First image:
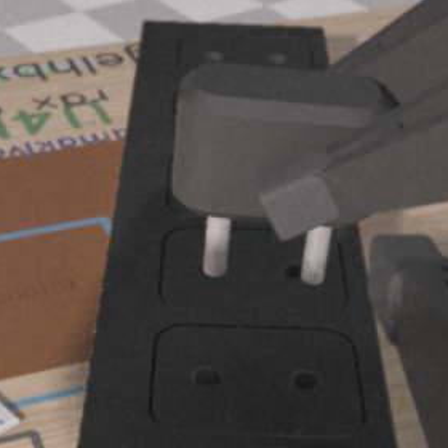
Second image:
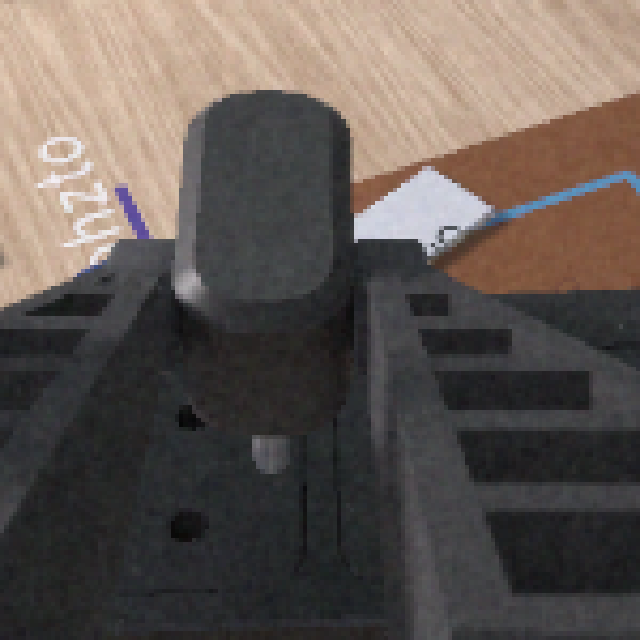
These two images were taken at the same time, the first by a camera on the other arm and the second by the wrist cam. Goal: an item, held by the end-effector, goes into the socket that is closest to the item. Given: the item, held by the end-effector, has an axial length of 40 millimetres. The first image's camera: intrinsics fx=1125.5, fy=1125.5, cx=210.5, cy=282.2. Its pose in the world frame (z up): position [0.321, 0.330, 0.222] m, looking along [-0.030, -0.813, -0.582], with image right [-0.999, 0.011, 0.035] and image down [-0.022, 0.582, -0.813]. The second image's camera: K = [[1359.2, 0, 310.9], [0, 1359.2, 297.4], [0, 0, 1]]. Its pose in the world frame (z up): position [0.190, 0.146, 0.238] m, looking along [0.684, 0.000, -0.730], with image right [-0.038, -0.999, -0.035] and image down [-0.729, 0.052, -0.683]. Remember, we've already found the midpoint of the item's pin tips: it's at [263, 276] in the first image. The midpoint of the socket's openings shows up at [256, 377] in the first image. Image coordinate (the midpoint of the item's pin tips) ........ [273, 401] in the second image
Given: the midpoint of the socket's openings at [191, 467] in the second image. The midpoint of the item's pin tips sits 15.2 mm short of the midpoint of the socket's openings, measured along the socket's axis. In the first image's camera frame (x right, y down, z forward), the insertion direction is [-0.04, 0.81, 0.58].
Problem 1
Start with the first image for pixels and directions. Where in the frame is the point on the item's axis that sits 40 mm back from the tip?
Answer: [287, 84]

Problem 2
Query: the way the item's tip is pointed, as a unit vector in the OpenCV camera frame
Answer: [-0.08, 0.83, 0.55]

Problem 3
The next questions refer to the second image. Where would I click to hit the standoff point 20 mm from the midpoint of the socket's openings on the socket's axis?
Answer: [176, 377]

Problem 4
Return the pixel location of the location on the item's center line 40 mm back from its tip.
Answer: [265, 188]

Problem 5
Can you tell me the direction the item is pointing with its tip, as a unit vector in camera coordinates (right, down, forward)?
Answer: [0.00, 0.65, 0.76]

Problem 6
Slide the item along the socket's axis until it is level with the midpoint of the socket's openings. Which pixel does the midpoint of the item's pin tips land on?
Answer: [279, 468]

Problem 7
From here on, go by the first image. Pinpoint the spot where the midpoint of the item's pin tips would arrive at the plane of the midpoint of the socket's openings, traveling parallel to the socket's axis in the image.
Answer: [258, 337]

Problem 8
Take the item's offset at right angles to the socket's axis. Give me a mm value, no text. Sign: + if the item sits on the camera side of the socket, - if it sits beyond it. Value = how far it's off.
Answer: -12.5

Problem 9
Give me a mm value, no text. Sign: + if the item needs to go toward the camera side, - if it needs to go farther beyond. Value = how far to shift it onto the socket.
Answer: 12.5

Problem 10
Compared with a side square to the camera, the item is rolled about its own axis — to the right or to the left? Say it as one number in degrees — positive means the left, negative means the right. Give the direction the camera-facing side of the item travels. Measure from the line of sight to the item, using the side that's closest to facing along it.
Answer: -5

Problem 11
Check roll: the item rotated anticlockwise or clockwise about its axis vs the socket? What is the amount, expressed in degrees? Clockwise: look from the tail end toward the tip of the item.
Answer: clockwise, 1 deg

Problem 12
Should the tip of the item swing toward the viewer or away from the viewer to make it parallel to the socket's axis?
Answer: away

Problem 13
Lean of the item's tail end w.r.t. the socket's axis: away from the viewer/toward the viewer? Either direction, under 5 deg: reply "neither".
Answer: neither
